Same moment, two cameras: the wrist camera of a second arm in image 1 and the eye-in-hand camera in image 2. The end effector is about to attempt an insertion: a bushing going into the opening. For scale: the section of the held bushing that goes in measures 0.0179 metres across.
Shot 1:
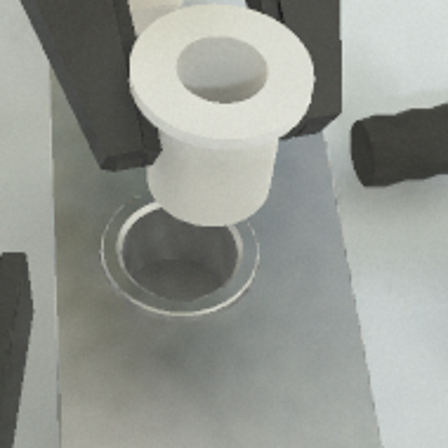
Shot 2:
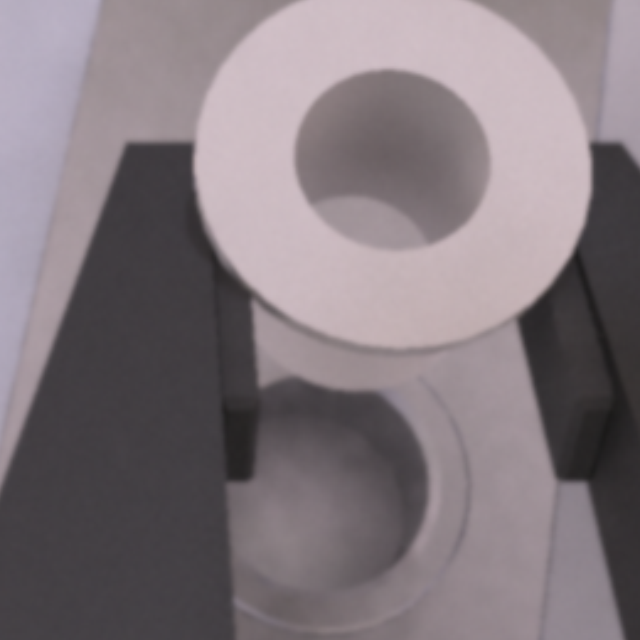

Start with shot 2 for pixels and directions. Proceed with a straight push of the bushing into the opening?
No. Move the bushing 9.3 mm toward the bottom of the picture. Then slide it straight in.
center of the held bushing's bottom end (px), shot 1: (208, 177)
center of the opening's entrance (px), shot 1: (180, 248)
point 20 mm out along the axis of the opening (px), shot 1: (186, 172)
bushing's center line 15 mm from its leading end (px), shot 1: (217, 106)
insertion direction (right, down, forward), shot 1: [-0.06, 0.55, 0.83]
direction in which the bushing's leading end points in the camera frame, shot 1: [-0.08, 0.55, 0.83]
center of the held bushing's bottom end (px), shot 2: (353, 272)
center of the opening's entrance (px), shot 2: (320, 478)
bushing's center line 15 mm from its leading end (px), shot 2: (378, 199)
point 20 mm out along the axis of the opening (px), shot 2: (347, 426)
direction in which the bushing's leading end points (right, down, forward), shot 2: [0.02, 0.35, 0.94]
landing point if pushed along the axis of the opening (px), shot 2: (313, 376)
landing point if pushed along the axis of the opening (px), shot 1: (197, 292)
